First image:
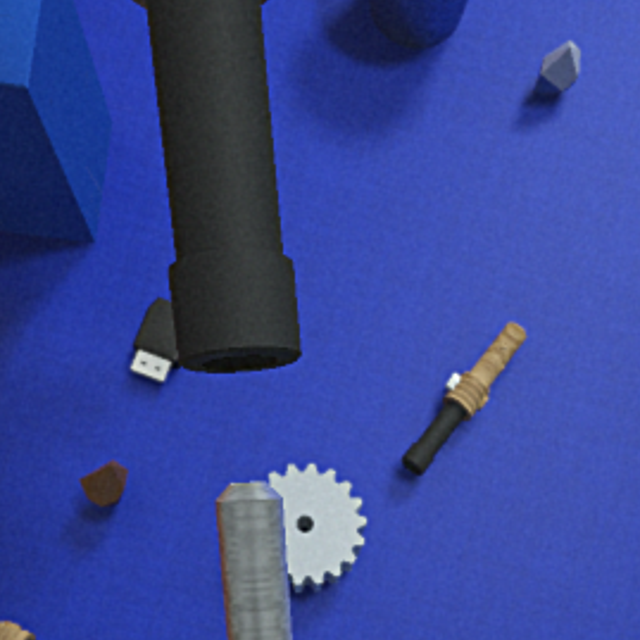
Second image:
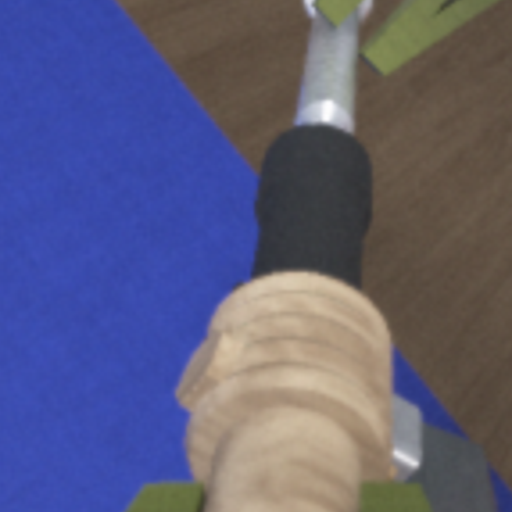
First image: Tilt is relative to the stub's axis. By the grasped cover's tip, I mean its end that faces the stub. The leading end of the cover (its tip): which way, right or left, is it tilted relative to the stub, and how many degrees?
Right, 2°
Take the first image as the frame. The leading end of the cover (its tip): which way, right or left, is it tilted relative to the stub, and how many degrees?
Right, 2°
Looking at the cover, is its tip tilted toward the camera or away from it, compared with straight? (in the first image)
toward
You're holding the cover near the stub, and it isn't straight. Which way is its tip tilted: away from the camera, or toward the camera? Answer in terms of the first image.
toward
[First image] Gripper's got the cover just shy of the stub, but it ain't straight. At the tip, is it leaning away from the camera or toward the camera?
Toward
